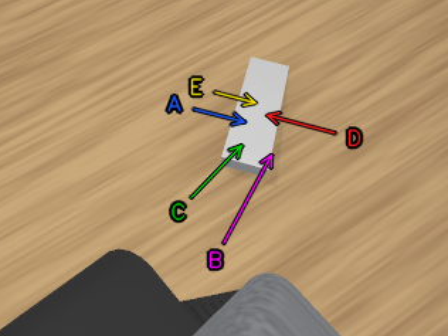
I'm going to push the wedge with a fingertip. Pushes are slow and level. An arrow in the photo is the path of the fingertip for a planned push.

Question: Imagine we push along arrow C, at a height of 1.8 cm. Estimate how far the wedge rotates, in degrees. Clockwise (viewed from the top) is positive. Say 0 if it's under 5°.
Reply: 0
